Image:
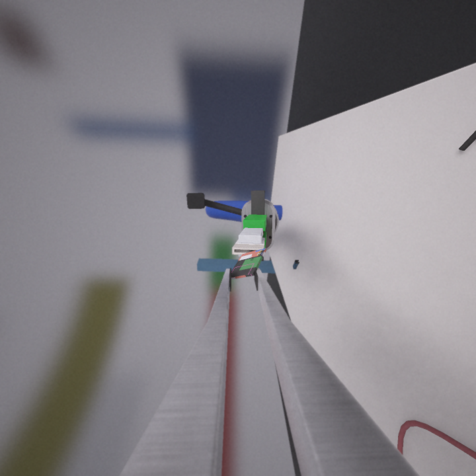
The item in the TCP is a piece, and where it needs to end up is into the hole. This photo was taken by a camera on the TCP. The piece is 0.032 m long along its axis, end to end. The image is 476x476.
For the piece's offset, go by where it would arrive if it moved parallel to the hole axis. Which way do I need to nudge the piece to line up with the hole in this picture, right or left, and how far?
Left, 6 mm
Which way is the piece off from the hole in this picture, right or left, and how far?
Right, 6 mm
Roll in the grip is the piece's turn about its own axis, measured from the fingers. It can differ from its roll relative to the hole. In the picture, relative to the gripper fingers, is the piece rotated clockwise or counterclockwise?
It's rotated counterclockwise.
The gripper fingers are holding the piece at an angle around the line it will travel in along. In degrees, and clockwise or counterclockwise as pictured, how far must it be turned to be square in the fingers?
31 degrees, clockwise
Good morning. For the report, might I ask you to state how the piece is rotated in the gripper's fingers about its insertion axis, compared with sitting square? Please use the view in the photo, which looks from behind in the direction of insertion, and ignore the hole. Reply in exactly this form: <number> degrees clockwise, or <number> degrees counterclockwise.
31 degrees counterclockwise
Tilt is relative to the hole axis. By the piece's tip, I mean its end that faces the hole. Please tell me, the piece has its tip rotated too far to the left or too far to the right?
Too far to the right.
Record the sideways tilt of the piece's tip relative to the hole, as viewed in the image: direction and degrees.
Right, 7°
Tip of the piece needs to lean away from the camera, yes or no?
Yes
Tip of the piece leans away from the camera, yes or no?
No
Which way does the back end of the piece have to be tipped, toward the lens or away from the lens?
Toward the lens
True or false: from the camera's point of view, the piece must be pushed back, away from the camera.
True
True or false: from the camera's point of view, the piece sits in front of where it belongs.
True
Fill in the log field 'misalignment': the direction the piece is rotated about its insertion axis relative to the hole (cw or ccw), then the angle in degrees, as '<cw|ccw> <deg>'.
ccw 25
